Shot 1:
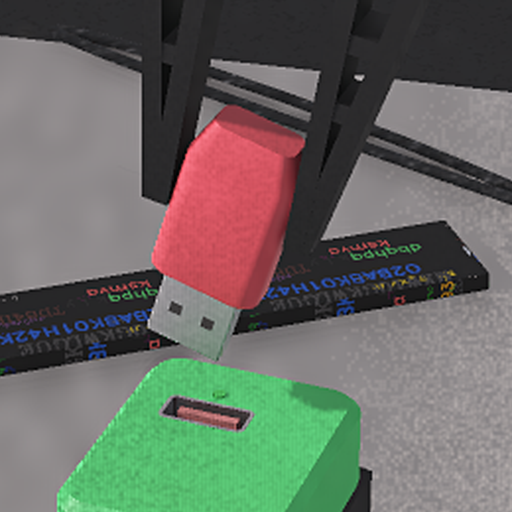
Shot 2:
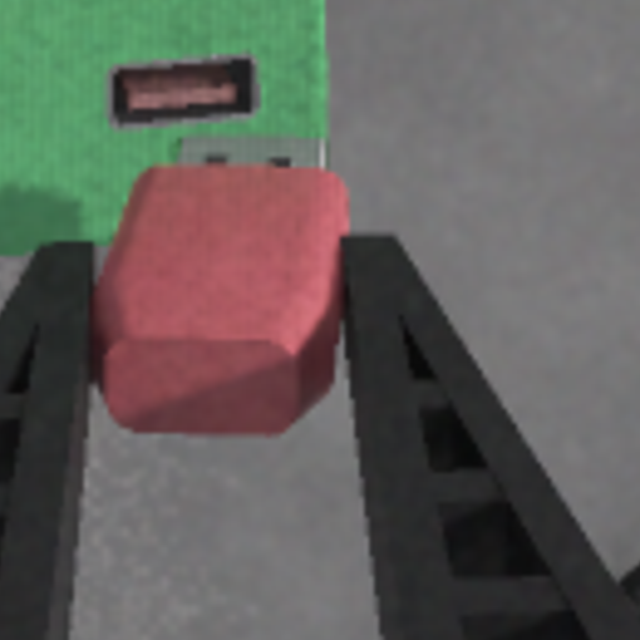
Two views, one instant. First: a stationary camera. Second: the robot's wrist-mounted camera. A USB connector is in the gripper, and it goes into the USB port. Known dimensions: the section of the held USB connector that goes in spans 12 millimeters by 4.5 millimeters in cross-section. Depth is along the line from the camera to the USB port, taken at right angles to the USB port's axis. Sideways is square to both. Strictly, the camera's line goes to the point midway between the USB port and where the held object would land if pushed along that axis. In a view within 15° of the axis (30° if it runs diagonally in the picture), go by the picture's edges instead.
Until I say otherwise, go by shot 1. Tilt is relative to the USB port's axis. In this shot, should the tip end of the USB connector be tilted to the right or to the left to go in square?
It should be tilted to the right.

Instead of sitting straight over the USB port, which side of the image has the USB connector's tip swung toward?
Left

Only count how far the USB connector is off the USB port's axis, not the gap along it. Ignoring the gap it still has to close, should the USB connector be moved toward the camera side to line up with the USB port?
Yes

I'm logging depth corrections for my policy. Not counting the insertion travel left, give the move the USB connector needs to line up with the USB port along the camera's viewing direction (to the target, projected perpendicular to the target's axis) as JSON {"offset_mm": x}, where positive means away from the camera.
{"offset_mm": -3.8}

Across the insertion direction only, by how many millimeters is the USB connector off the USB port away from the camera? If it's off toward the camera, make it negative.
+3.8 mm

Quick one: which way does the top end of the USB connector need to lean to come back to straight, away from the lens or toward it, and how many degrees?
Away from the lens, 6°

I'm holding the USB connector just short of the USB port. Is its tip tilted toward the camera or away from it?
Away from the camera.

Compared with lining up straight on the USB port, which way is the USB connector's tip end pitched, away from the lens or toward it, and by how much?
Away from the lens, 6°

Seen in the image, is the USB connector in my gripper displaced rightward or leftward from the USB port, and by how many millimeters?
Leftward, 3.0 mm

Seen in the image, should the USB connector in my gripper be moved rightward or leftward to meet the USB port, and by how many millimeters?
Rightward, 3.0 mm
